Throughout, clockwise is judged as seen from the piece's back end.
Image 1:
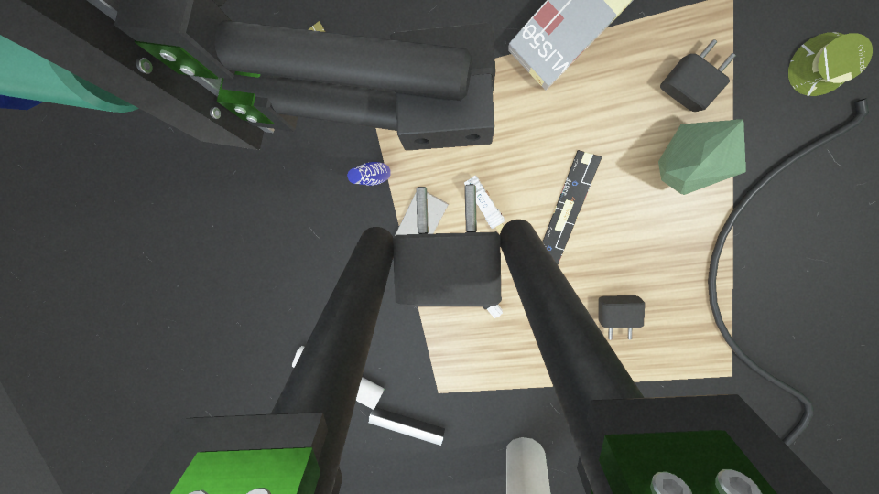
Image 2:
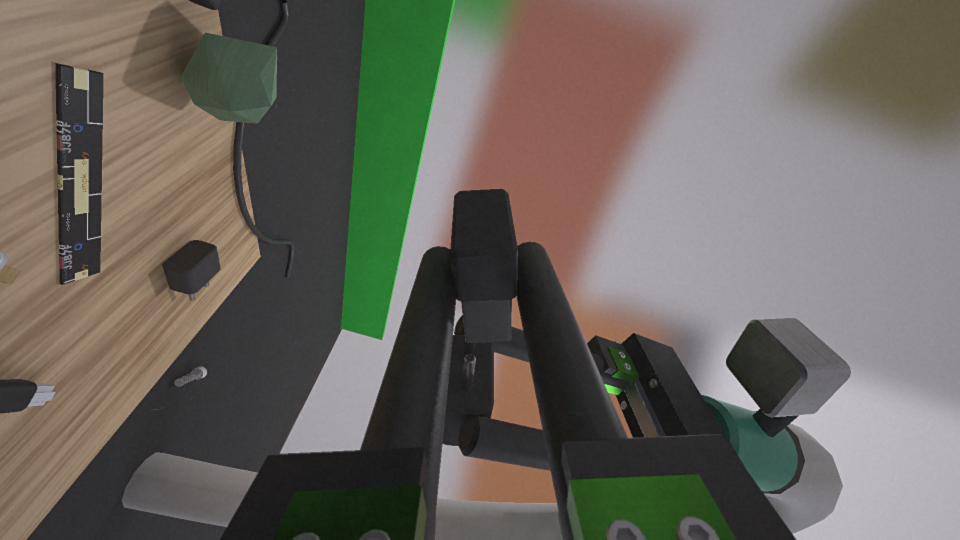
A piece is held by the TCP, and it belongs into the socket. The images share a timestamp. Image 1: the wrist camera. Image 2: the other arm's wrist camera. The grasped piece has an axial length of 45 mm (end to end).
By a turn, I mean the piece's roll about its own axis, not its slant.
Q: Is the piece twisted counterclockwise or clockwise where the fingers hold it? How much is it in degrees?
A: 6° counterclockwise
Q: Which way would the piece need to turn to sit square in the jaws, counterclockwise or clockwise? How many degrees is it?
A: 6° clockwise
